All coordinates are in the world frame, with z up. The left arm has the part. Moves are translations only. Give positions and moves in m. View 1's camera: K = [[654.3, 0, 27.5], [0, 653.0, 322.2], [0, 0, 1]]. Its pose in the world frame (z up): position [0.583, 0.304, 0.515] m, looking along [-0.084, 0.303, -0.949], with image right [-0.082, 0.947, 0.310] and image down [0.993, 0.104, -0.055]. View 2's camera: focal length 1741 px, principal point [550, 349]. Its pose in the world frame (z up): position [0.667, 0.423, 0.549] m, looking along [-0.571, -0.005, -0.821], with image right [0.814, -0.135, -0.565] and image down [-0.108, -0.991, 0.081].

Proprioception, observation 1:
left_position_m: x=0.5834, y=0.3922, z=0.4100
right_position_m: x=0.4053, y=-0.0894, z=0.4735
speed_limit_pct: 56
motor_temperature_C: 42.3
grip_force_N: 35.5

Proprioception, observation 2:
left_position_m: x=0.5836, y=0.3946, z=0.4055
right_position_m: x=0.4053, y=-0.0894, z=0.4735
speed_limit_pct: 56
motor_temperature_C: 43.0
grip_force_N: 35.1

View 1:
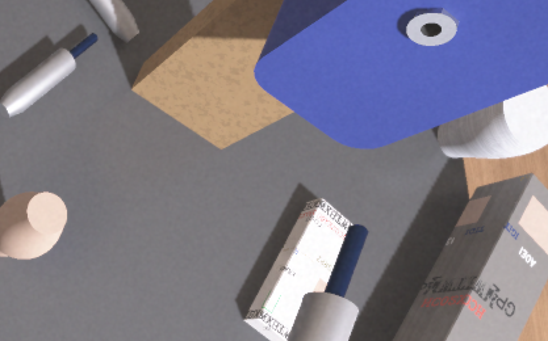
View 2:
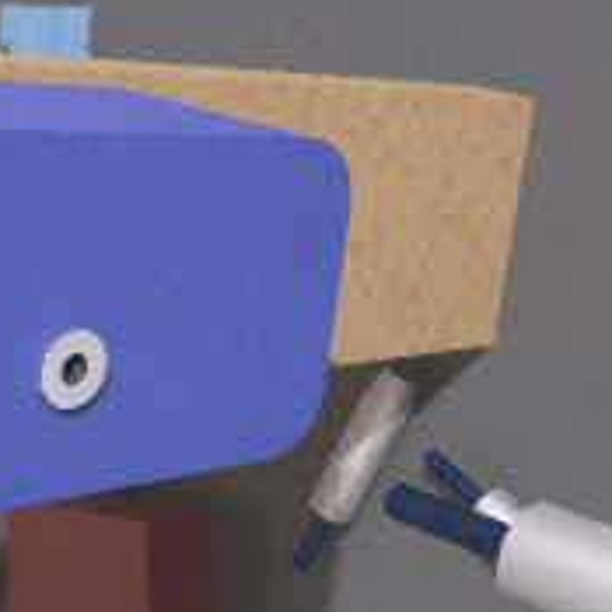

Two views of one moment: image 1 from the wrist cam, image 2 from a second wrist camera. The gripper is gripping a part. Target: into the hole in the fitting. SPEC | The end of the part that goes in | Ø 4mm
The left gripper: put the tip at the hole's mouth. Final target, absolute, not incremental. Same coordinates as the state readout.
x=0.5352, y=0.4133, z=0.4047
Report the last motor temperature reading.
43.0 C
